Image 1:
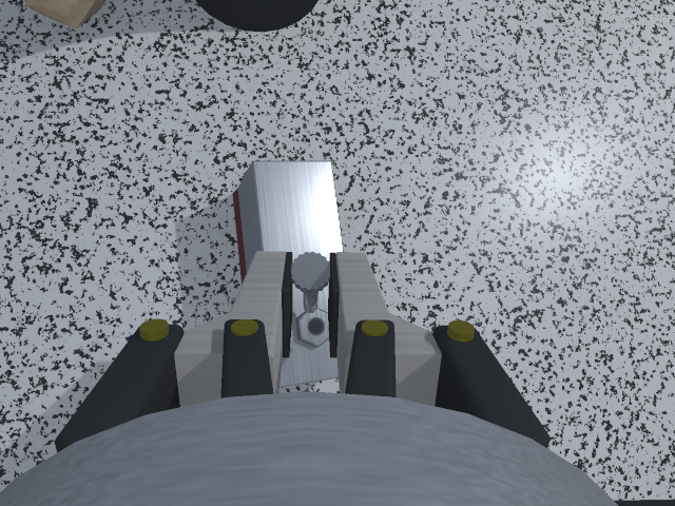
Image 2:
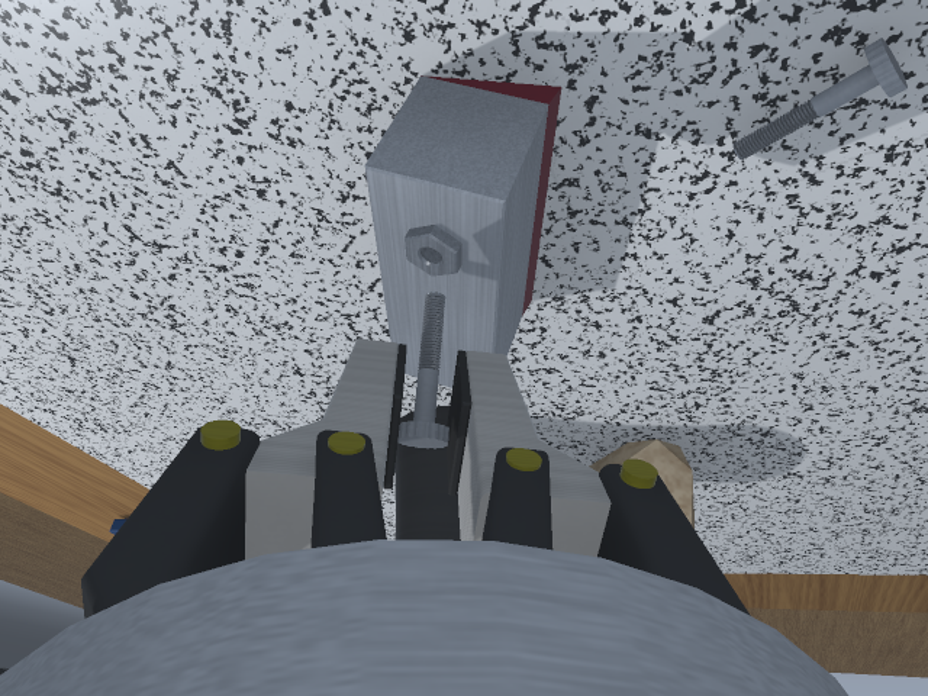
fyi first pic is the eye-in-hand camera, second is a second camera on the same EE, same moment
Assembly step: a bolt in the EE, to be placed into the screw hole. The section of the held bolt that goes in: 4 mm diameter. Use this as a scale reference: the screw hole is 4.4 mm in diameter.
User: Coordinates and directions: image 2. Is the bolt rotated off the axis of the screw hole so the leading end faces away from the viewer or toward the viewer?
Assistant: toward
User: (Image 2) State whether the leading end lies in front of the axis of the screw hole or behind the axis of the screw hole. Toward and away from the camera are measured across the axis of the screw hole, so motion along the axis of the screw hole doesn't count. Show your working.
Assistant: Image 2: leading end at (435, 296), screw hole at (430, 257)
Image 1: leading end at (310, 306), screw hole at (316, 326)
Let g be the gap along the axis, d the offset away from image 2's camera, and s the offset to the right in image 2
s ≈ 4.0 mm
In image 2 it looks 6.1 mm out along the axis: 0.8 g + 0.6 d - 0.01 s = 6.1
In image 1 it looks -5.7 mm across the axis (down is positive): -0.94 d - 0.35 s = -5.7
Solving: g = 4.2 mm, d = 4.6 mm
So: behind
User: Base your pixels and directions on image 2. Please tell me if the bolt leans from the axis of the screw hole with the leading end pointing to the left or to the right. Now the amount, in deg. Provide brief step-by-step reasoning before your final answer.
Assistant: Leading end at (435, 296)
20 mm back along its center line: (426, 397)
If it were straight, that would be at (395, 381)
The difference has a component of 35.7 px to the right
At about 5.61 px/mm, that's 35.7 / 5.61 = 6.4 mm
Its back end leans asin(6.4 / 20) = 19° that way, so its leading end points to the left
So: left, 19°
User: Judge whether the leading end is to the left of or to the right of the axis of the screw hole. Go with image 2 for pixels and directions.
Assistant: right
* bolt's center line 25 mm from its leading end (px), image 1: (310, 275)
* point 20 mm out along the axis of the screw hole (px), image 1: (340, 322)
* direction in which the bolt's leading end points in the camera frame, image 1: [-0.05, 0.40, 0.92]
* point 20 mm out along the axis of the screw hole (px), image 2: (389, 340)
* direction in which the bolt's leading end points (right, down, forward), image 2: [0.07, -0.94, 0.33]
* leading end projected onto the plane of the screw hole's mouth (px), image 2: (443, 279)
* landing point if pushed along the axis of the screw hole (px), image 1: (306, 308)
